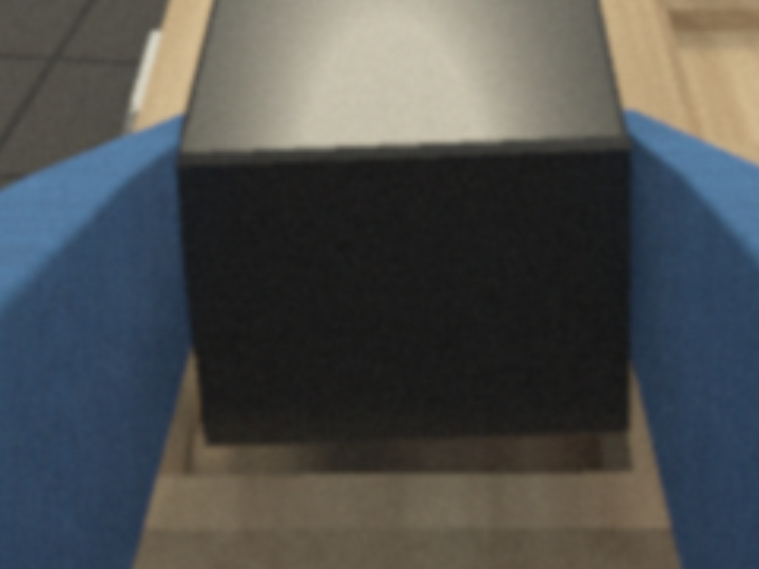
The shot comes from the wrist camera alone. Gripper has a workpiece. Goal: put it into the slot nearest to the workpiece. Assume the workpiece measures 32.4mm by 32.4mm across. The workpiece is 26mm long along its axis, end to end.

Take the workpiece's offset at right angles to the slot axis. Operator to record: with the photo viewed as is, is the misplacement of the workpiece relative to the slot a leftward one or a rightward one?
Rightward
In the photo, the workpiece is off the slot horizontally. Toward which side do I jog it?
The left side
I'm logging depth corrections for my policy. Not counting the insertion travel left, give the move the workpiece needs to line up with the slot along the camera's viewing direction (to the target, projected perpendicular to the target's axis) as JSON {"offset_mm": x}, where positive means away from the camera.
{"offset_mm": 2.4}
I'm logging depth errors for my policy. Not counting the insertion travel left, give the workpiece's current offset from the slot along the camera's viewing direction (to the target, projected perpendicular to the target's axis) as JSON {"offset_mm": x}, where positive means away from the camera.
{"offset_mm": -2.4}
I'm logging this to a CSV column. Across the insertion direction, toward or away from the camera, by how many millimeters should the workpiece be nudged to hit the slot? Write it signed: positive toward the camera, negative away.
-2.4
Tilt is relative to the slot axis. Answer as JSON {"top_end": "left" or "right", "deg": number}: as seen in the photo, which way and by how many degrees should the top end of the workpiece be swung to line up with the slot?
{"top_end": "right", "deg": 3}
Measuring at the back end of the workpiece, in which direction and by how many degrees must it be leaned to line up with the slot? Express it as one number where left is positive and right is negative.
-3°
